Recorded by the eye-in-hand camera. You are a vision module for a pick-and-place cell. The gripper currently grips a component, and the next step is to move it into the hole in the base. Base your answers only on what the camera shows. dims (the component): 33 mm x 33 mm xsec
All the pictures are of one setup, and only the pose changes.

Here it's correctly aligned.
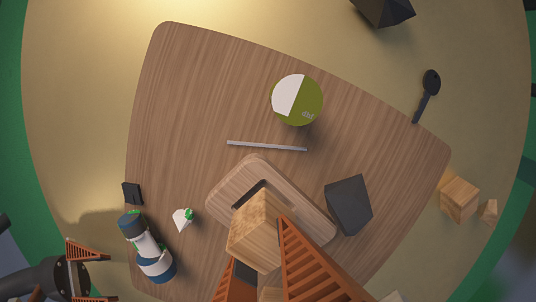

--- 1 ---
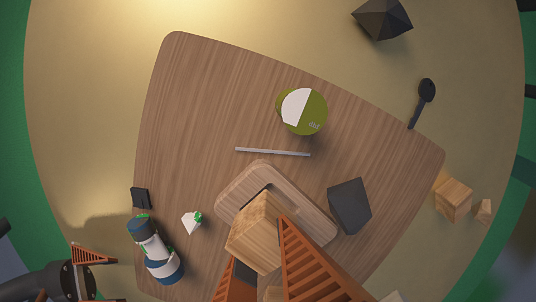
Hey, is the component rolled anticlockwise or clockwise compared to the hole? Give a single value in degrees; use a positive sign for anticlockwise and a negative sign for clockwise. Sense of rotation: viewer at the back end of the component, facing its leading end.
0
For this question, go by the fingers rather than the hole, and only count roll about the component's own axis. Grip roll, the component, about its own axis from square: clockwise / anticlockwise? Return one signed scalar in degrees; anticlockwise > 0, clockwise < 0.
0
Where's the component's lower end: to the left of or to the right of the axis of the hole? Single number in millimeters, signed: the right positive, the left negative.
-3.7
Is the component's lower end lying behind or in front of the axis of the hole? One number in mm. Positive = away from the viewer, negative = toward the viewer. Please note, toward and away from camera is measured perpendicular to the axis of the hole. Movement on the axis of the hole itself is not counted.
-4.7
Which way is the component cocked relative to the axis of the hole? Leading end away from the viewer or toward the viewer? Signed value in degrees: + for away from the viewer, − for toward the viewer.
5
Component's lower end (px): (265, 217)
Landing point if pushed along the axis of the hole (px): (265, 206)

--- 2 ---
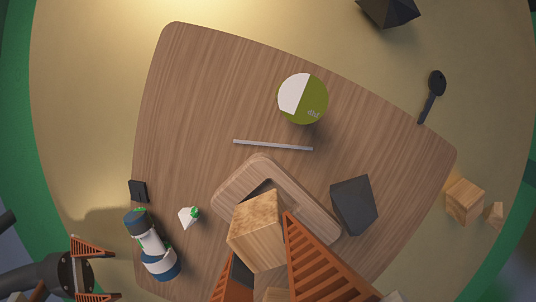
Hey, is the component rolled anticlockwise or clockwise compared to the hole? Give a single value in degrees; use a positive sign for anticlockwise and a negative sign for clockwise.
-17
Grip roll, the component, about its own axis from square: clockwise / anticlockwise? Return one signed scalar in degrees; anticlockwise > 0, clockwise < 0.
-17
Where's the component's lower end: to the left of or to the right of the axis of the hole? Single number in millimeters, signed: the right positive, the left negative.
-2.5
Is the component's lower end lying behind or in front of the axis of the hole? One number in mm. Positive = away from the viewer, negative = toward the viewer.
0.4
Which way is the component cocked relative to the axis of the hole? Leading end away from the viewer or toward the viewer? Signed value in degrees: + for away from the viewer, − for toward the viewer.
0
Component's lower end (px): (265, 214)
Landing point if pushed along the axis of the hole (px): (265, 207)

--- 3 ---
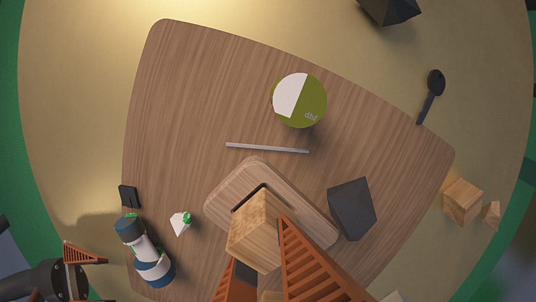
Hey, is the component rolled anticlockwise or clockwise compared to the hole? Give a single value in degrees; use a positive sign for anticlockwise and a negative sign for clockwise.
0
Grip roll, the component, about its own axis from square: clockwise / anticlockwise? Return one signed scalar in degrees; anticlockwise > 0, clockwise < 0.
0
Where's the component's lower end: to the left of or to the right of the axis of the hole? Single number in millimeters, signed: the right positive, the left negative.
-0.3
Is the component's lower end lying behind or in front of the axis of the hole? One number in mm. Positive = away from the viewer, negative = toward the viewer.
0.1
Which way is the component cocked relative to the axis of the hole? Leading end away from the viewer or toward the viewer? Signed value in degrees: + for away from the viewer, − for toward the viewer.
0
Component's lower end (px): (263, 214)
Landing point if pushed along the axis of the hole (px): (263, 212)
